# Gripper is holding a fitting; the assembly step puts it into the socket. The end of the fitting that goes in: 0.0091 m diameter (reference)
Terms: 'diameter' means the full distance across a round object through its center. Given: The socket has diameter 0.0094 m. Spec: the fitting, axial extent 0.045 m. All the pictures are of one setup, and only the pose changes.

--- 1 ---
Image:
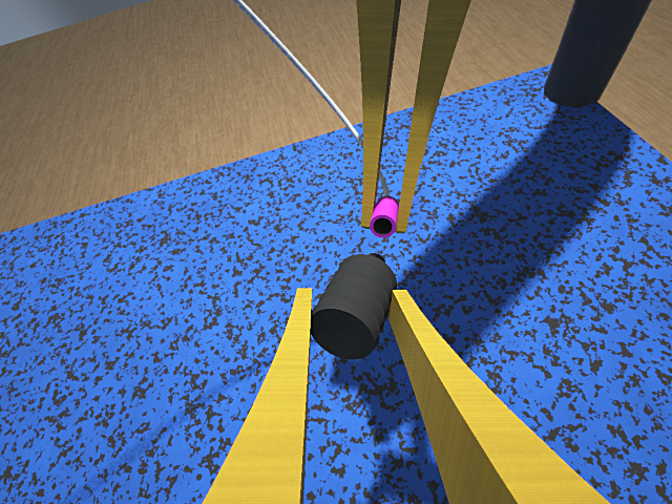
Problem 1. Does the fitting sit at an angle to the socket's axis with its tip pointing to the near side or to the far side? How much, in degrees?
2° to the near side
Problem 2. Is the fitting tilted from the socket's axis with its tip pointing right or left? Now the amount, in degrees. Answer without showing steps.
7° right
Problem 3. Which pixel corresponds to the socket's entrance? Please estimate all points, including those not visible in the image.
x=382, y=226
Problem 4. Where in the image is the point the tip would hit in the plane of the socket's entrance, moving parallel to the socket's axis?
x=381, y=233
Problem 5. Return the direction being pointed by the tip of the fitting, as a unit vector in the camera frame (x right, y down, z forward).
[0.35, -0.52, 0.78]

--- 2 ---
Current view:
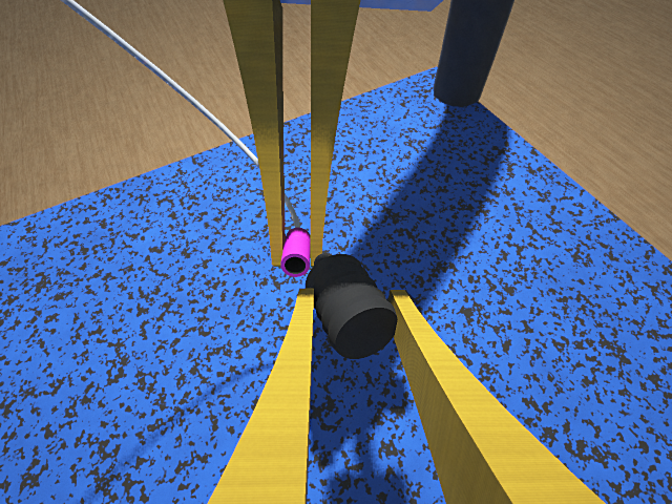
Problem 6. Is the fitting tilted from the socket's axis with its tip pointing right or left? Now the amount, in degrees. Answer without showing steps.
19° left
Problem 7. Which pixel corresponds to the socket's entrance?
x=295, y=265
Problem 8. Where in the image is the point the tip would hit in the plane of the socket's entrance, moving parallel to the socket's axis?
x=323, y=257
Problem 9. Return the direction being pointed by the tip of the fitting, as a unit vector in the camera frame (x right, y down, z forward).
[-0.35, -0.52, 0.78]

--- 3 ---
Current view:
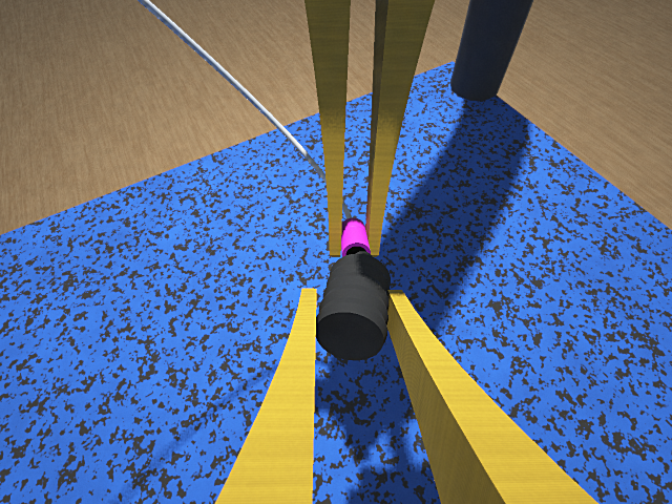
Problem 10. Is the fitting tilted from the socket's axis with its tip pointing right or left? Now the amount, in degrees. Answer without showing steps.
12° right
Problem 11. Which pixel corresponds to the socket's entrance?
x=356, y=254
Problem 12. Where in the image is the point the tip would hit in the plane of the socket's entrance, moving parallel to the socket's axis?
x=362, y=255
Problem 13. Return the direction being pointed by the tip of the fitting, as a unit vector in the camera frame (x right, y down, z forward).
[0.17, -0.56, 0.81]

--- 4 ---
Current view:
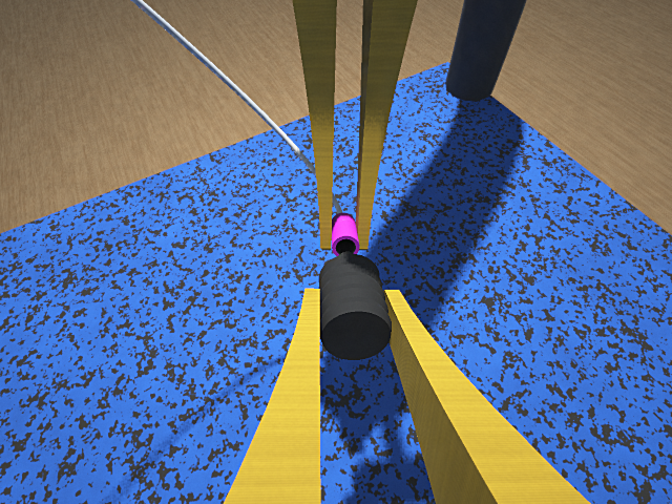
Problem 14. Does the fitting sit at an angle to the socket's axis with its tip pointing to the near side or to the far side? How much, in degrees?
0°
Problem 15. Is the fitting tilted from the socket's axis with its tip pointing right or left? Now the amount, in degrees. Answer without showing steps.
0°
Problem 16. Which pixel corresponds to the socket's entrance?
x=345, y=247
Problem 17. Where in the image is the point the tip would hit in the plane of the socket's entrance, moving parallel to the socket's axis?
x=345, y=247
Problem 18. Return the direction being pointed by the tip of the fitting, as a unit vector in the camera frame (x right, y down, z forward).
[-0.04, -0.55, 0.84]

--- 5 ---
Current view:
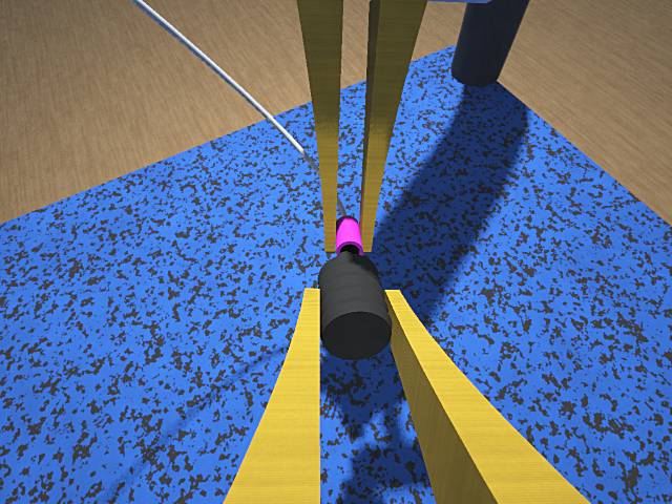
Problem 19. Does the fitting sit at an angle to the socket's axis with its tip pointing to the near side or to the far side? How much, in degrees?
3° to the far side
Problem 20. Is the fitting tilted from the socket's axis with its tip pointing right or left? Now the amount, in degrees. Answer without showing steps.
2° left
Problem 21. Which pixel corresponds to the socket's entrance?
x=349, y=252
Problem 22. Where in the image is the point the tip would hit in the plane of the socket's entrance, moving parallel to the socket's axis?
x=344, y=244
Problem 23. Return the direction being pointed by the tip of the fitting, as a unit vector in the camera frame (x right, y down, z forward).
[-0.06, -0.55, 0.84]

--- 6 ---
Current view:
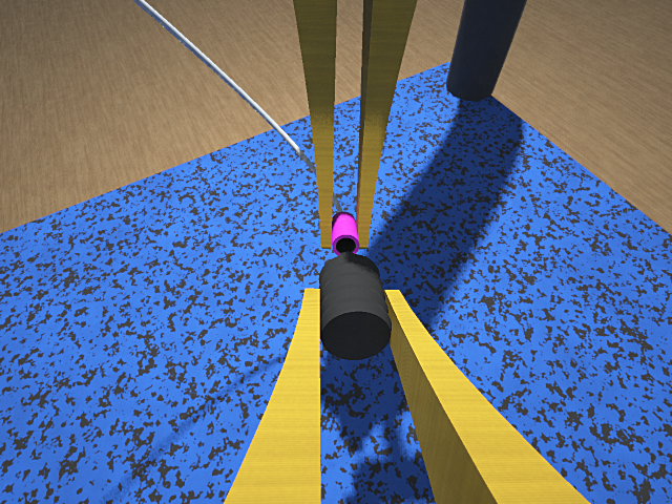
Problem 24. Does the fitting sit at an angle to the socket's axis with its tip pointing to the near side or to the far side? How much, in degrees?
0°
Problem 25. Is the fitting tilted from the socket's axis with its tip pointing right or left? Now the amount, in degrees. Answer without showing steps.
0°
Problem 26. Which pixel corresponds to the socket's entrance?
x=345, y=246
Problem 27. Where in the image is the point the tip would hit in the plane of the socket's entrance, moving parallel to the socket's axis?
x=345, y=246
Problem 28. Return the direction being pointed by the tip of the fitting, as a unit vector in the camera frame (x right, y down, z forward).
[-0.03, -0.55, 0.84]

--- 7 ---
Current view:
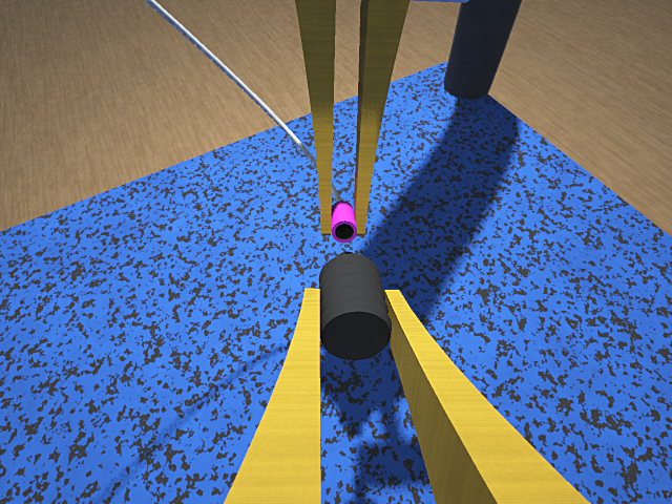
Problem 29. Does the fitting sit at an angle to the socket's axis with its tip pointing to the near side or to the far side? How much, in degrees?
0°
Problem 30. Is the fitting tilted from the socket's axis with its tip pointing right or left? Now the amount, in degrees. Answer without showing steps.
0°
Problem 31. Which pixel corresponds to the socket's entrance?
x=344, y=232
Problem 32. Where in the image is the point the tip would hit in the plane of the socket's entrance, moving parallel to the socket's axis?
x=344, y=232
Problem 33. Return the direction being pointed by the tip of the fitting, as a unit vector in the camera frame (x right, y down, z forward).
[-0.03, -0.55, 0.84]

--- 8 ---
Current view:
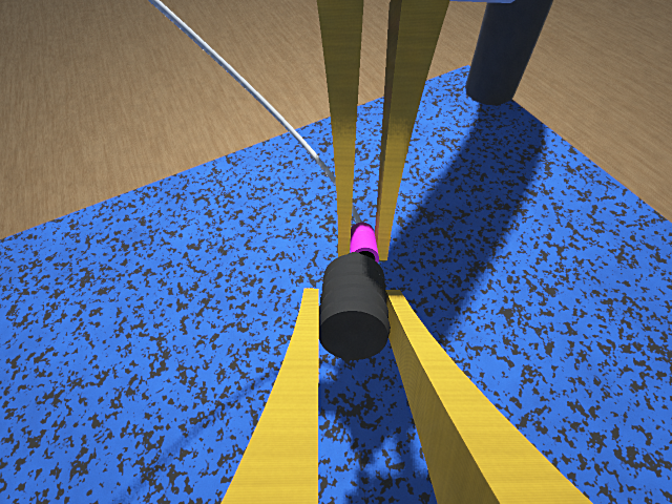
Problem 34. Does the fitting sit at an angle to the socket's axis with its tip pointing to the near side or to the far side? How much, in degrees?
1° to the far side
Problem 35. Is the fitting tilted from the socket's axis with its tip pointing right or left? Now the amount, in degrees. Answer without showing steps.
3° right
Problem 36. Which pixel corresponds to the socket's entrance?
x=364, y=259
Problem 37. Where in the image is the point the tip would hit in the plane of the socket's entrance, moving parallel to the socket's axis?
x=353, y=257
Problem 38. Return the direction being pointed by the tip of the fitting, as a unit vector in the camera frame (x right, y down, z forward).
[0.05, -0.54, 0.84]
